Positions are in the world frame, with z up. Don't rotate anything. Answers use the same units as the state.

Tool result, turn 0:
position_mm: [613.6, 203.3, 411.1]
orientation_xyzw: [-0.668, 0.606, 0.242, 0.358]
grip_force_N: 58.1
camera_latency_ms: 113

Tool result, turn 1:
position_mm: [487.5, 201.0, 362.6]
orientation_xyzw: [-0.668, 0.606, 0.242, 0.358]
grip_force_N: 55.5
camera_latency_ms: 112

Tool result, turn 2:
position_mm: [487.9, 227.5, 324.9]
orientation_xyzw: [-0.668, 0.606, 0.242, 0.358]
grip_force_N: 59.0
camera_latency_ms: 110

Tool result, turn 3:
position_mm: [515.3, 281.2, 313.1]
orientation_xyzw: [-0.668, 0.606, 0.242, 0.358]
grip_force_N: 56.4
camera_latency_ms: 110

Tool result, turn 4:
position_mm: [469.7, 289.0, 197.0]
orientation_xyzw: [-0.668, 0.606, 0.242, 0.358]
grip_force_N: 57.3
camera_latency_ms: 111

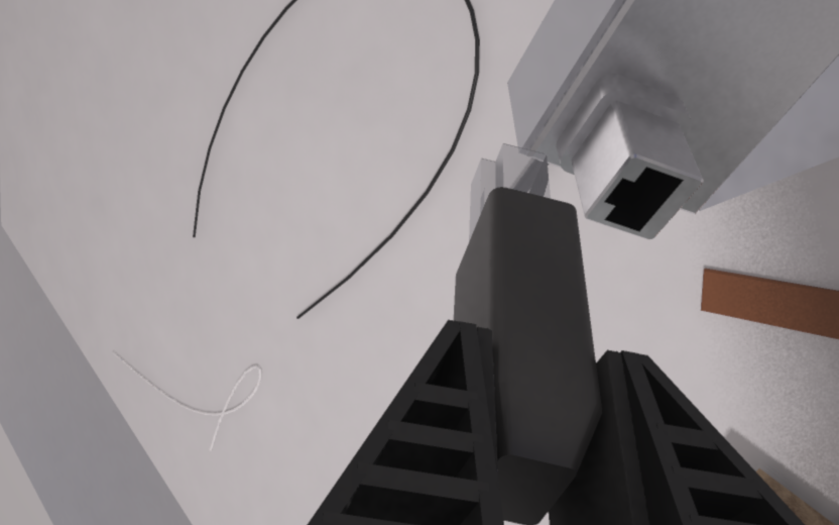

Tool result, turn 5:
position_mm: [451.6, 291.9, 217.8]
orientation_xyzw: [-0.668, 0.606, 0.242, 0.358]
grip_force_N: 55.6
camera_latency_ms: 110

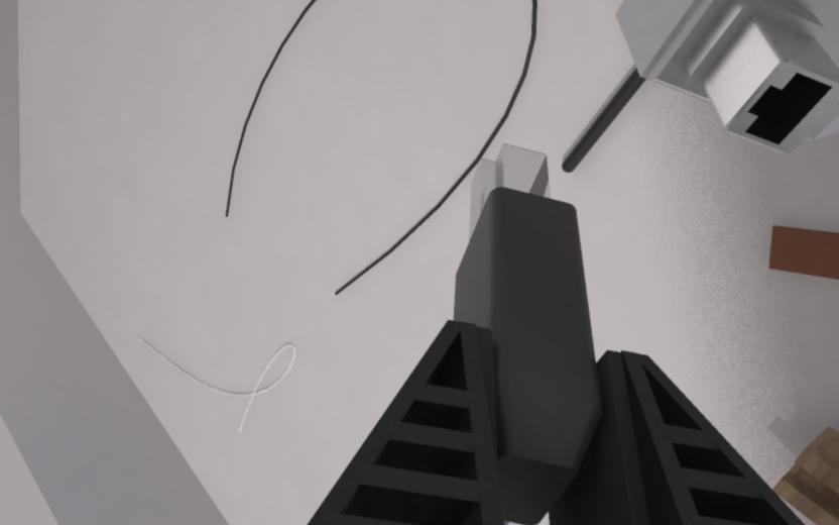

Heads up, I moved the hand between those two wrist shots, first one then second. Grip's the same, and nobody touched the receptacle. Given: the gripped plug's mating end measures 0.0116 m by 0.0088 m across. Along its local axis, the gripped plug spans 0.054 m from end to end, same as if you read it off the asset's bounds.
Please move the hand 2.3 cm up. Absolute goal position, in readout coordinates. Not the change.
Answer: [451.6, 291.9, 240.8]

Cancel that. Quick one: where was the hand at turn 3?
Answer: [515.3, 281.2, 313.1]

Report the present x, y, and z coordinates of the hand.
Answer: [451.6, 291.9, 217.8]
